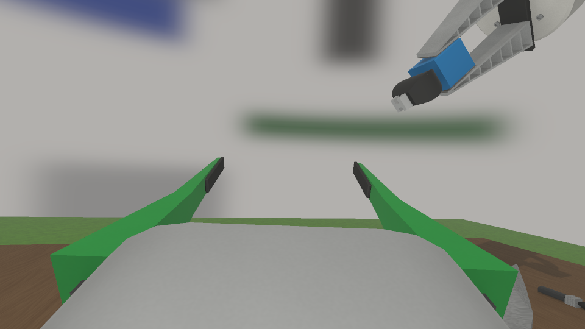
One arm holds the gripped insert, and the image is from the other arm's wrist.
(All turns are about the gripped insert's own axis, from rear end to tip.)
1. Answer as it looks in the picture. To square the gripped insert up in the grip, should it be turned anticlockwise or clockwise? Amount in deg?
clockwise, 16.1 degrees
